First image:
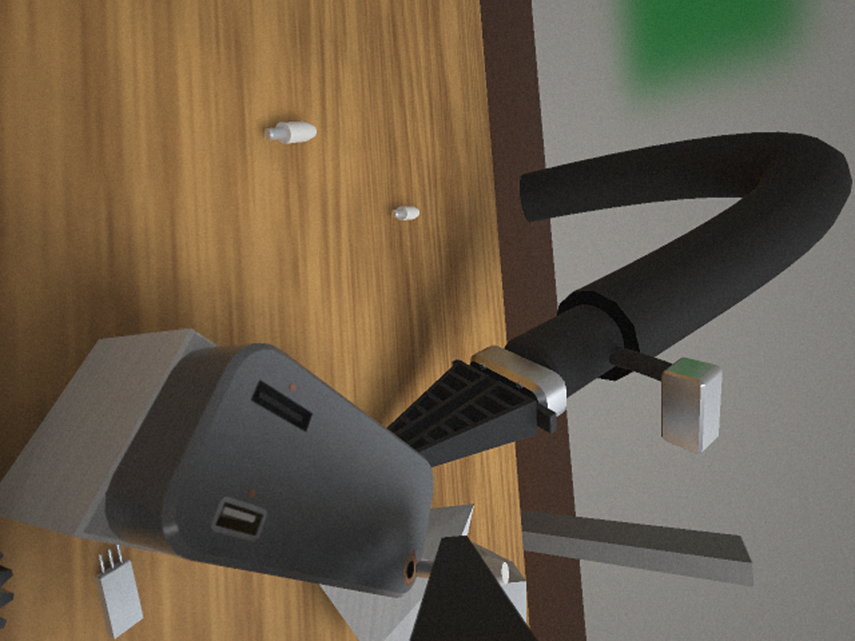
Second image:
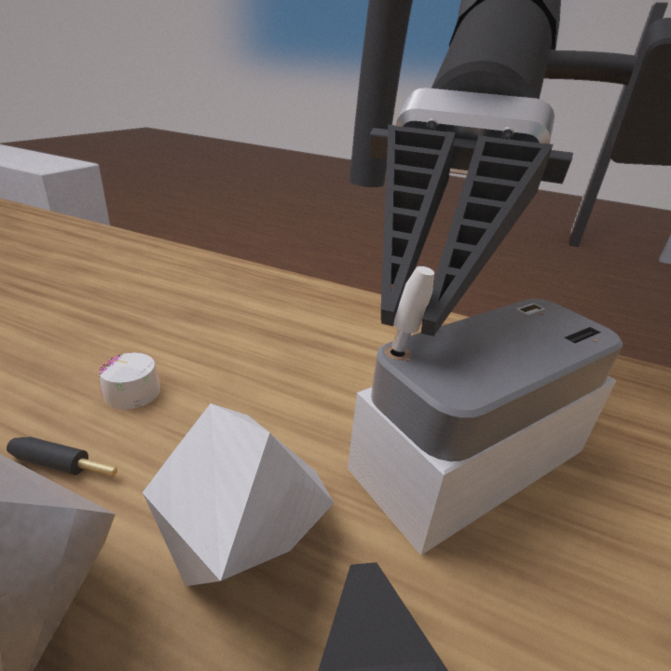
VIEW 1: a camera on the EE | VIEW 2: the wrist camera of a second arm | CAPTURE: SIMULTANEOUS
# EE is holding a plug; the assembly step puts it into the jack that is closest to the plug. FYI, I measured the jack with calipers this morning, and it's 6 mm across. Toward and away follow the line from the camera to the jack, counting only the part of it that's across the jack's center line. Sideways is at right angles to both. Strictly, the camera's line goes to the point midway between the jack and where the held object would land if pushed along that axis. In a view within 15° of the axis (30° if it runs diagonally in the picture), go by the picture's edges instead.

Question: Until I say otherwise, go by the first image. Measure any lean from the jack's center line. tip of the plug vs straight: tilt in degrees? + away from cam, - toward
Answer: +4°
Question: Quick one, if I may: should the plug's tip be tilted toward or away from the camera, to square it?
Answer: Toward
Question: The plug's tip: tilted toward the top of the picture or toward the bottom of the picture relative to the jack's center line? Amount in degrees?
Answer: Down, 7°
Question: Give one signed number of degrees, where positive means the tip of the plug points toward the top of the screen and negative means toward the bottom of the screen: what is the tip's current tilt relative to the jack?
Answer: -7
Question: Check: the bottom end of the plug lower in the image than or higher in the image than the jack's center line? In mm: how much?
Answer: Higher, 0.7 mm
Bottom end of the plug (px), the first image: (417, 569)
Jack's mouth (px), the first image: (410, 569)
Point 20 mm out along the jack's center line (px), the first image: (459, 580)
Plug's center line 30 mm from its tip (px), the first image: (493, 572)
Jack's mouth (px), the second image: (397, 352)
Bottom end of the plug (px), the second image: (398, 349)
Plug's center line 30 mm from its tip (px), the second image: (421, 281)
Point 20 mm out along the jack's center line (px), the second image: (405, 308)
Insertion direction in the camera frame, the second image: [-0.07, 0.85, 0.52]
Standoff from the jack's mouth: 2.5 mm
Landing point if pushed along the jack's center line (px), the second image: (397, 354)
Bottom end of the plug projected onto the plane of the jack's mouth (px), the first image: (411, 567)
